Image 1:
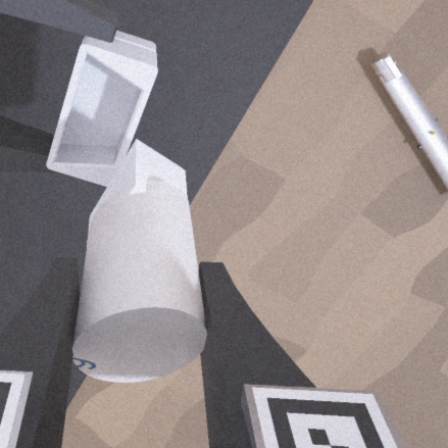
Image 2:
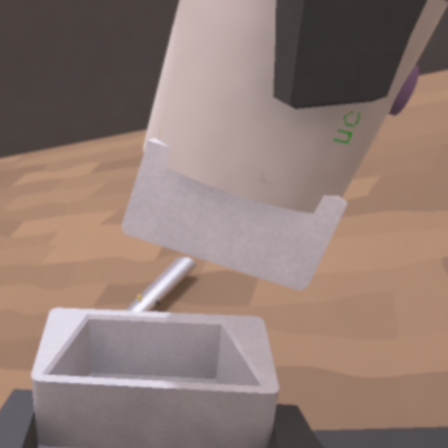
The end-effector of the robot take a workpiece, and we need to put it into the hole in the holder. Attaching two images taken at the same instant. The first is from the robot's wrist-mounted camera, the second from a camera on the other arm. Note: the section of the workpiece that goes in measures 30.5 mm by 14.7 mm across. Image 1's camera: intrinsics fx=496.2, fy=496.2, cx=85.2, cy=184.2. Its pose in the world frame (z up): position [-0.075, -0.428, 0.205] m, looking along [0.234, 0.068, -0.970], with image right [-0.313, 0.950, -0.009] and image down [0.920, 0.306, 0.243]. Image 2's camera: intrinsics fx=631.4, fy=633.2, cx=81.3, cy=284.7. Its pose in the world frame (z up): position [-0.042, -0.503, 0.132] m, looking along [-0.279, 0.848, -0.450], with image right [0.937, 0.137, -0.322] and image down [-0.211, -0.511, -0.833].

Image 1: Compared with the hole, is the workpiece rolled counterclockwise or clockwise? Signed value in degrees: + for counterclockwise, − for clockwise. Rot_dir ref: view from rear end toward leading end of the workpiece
-5

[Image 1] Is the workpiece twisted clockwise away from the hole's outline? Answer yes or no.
Yes

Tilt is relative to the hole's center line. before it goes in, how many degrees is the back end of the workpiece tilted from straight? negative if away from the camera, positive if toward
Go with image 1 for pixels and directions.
-17°

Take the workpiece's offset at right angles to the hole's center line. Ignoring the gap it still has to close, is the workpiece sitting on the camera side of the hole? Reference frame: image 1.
No

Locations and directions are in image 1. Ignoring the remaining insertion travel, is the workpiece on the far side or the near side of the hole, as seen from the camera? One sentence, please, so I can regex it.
It is on the far side.
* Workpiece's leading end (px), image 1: [138, 186]
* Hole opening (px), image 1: [98, 121]
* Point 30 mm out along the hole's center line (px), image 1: [87, 178]
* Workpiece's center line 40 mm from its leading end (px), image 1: [136, 334]
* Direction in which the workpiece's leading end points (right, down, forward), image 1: [0.08, -0.73, 0.68]
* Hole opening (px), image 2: [153, 346]
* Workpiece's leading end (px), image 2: [211, 246]
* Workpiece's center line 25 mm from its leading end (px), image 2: [268, 99]
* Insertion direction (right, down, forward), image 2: [0.03, 0.86, 0.51]
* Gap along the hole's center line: 10.8 mm
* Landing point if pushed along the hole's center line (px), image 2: [206, 301]
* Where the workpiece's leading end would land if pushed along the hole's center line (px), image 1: [138, 165]

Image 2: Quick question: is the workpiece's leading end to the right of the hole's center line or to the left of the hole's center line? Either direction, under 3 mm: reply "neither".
Right
